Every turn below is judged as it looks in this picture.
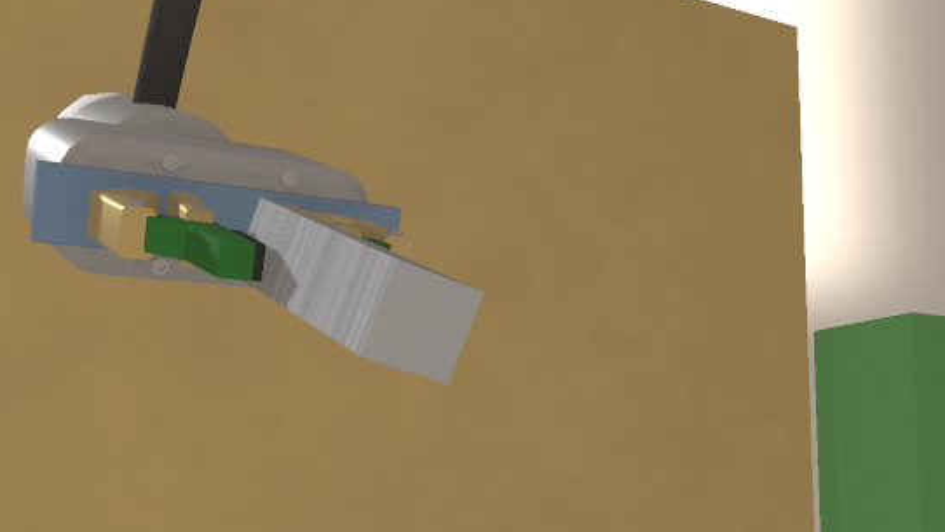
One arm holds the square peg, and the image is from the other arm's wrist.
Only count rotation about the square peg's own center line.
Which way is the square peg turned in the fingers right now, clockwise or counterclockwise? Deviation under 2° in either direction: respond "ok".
clockwise
